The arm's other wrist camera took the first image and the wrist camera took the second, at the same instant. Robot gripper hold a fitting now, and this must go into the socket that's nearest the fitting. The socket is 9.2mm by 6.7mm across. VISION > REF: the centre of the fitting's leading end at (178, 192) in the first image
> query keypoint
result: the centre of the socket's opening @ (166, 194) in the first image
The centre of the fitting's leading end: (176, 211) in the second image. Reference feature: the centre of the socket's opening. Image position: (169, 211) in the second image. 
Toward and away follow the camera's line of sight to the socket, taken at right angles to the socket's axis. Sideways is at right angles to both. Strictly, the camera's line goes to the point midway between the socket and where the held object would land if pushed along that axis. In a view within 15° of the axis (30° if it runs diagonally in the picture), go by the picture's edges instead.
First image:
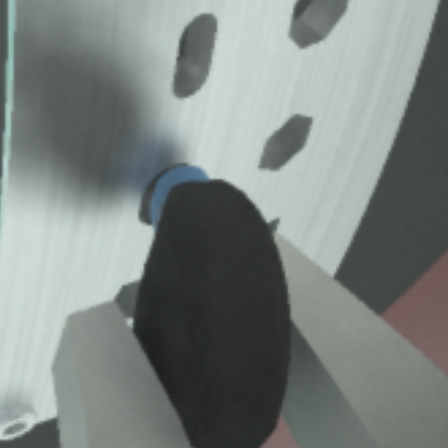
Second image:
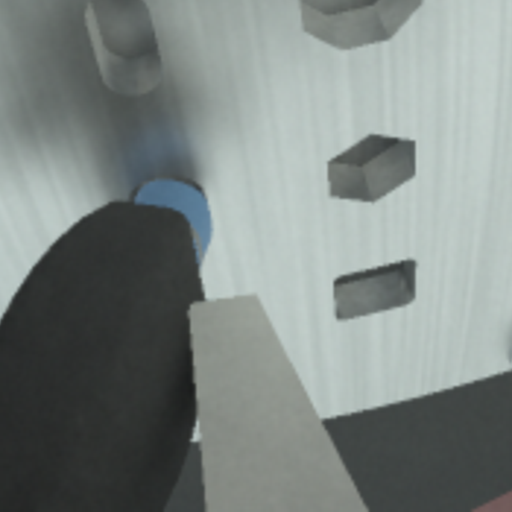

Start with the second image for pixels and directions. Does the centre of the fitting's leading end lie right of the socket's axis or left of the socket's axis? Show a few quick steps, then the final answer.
Tip at (176, 211), socket at (169, 211)
Gap along the axis ≈ 1.2 mm
Pushed straight in, it lands at (175, 200)
Its miss has a component of 7.4 px right
Scale that way ≈ 11.78 px/mm
Offset = 7.4 / 11.78 = 0.6 mm
Final answer: Right
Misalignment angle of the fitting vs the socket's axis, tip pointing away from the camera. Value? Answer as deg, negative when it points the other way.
-3
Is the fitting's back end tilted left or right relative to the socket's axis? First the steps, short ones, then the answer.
Tip at (176, 211)
20 mm back along its center line: (93, 414)
If it were straight, that would be at (195, 416)
The difference has a component of 102.7 px left
At about 14.69 px/mm, that's 102.7 / 14.69 = 7.0 mm
Its back end leans asin(7.0 / 20) = 20° that way, so its tip points right
Final answer: Left
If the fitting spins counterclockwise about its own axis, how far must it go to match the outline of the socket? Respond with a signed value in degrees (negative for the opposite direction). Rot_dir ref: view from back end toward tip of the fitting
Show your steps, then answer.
Across its tip, its midline runs from (143, 206) to (210, 215)
Matched to the socket, that would run from (143, 207) to (210, 214)
So it's rolled about 2° clockwise
Final answer: 2
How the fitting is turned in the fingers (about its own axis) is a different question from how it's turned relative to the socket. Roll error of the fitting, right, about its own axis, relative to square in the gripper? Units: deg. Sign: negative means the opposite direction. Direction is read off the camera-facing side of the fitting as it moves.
0
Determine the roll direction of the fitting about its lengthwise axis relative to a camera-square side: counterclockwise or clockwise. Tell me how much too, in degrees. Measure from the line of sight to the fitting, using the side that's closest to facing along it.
Counterclockwise, 20 degrees
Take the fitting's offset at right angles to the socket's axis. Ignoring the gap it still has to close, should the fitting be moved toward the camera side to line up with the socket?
No
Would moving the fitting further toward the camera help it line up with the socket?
No
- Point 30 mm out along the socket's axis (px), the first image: (304, 407)
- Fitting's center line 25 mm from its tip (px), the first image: (209, 394)
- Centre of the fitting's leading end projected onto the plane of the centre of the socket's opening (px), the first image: (173, 184)
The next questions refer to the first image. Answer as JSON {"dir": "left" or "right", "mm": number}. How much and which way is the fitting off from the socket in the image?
{"dir": "right", "mm": 1.3}
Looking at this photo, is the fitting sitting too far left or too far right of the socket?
It's sitting too far right.
